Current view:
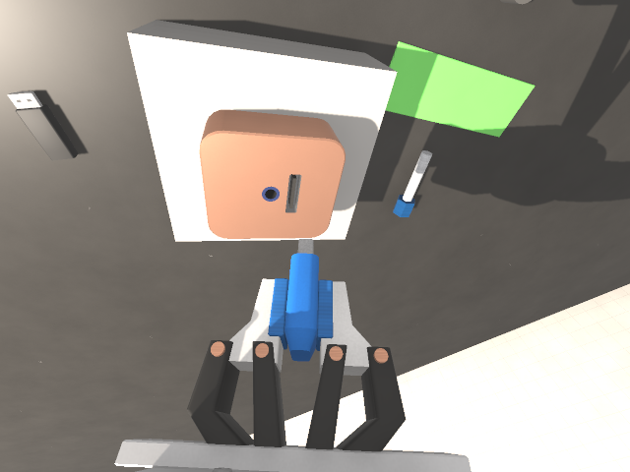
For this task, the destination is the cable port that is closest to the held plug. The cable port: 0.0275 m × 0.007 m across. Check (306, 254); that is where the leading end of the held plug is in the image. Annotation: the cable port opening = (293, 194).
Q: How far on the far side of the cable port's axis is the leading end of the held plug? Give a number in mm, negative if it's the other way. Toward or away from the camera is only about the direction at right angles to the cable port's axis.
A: 2.6
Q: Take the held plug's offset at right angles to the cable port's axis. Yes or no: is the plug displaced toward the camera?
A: No
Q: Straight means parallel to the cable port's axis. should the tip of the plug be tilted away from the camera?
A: yes
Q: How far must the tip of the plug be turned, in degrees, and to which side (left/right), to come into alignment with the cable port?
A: 14 degrees, left
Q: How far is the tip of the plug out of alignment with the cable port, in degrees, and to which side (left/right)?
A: 14 degrees, right
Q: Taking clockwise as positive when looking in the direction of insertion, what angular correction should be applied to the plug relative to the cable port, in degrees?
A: 9°
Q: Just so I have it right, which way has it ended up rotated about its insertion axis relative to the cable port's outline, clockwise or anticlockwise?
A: Anticlockwise
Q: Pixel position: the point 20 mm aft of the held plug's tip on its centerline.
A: (304, 293)
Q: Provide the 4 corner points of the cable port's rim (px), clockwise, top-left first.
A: (289, 174), (301, 174), (296, 213), (285, 213)
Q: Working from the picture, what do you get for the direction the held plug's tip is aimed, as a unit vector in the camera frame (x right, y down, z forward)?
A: [0.04, -0.81, 0.59]
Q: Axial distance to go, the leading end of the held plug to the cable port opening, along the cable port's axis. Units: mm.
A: 47.2 mm
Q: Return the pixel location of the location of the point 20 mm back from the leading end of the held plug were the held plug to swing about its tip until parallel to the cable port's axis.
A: (314, 288)
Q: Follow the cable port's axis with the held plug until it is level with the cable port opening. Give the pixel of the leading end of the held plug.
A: (293, 198)
